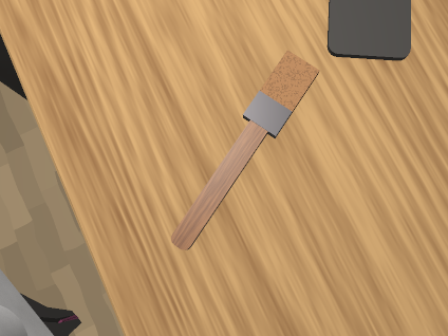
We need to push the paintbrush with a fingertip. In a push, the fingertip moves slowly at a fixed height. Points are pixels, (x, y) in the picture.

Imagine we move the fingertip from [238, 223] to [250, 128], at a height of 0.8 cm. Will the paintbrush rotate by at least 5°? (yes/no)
yes
